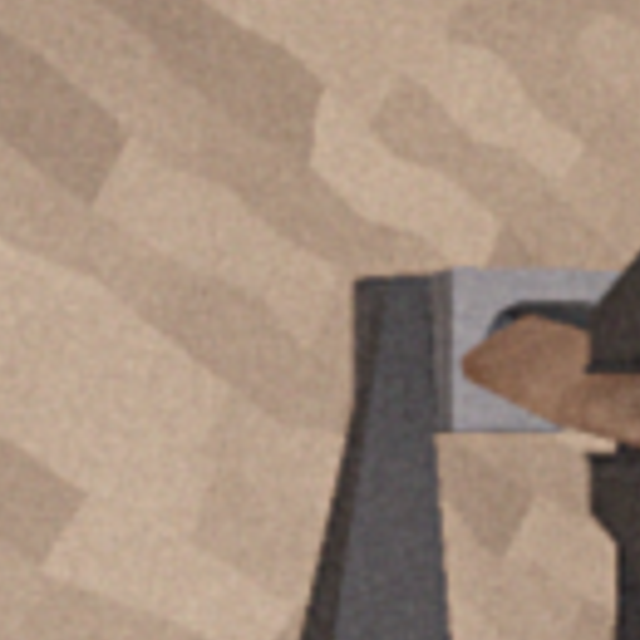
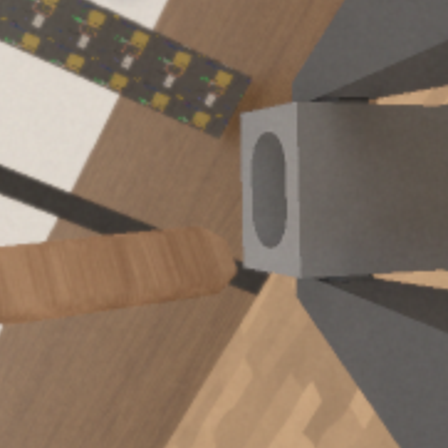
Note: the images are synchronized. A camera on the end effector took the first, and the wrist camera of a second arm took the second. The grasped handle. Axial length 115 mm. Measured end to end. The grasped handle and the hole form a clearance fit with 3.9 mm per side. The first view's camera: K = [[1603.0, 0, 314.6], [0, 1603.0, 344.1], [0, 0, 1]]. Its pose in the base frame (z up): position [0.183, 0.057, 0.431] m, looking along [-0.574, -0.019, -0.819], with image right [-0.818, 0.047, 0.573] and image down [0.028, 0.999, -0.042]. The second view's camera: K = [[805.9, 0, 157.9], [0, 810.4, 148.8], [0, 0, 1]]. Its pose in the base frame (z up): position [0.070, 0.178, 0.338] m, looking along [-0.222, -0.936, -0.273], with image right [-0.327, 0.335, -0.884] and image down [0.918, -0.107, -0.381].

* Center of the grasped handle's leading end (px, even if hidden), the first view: [496, 346]
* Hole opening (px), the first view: [557, 349]
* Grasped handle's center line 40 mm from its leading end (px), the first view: [608, 391]
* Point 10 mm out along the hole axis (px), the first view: [587, 347]
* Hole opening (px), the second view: [268, 189]
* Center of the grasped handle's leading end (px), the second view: [227, 257]
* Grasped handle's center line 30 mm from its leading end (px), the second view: [57, 278]
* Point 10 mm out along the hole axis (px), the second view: [214, 190]
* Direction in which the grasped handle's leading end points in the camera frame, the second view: [0.89, -0.04, 0.46]
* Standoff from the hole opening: 8 mm
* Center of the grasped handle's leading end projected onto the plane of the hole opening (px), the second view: [269, 255]
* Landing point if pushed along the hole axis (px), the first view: [475, 348]
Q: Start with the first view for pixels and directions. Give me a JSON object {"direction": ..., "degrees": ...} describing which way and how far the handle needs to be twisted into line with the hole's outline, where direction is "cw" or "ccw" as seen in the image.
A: {"direction": "cw", "degrees": 30}
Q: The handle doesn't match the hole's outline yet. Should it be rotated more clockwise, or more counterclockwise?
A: It should be rotated more clockwise.
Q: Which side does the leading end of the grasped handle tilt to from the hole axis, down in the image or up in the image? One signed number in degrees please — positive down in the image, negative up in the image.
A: -7
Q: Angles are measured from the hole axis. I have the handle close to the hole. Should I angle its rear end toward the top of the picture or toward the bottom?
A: Top
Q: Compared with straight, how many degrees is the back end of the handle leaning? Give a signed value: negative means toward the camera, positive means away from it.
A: -4°
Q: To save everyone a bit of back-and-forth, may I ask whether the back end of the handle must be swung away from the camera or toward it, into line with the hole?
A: Away
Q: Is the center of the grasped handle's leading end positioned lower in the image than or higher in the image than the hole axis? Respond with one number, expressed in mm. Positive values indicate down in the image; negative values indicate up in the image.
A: -1
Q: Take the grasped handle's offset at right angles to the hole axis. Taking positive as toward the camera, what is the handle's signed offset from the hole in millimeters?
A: +11 mm
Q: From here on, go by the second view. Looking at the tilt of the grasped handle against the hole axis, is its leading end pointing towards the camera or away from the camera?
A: Away
